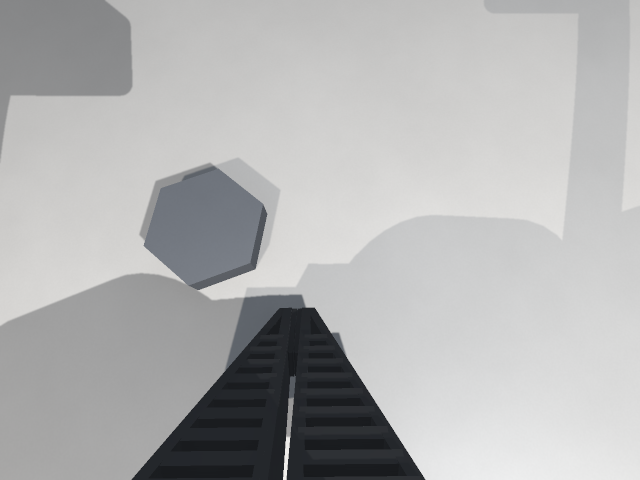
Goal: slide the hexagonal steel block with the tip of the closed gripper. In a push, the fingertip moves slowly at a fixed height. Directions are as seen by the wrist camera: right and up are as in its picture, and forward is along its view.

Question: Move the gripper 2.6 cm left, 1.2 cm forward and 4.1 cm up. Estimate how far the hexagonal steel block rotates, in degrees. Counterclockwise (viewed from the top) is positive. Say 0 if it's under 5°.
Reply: 27

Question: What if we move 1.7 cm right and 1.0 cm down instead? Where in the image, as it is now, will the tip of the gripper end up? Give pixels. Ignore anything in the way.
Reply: [340, 344]
